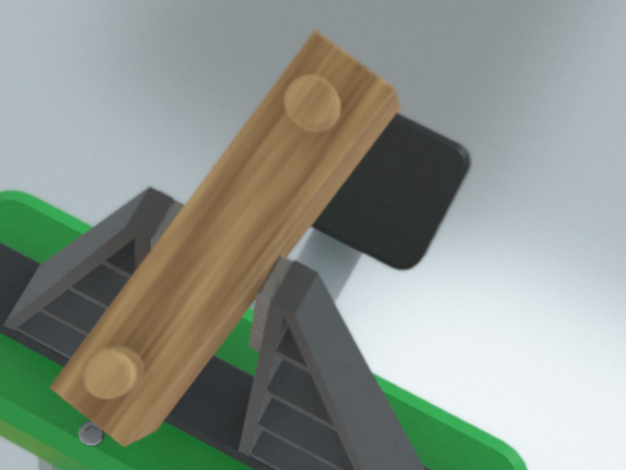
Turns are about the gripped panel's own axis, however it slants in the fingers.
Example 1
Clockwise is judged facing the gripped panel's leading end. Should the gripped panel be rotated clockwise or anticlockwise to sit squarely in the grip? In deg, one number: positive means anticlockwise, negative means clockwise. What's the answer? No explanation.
10

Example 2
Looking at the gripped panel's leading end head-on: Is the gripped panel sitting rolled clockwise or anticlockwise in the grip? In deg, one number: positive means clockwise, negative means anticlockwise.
10

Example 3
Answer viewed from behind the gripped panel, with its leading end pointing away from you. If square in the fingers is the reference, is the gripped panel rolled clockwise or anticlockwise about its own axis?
anticlockwise

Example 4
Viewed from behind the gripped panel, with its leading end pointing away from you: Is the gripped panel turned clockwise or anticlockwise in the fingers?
anticlockwise
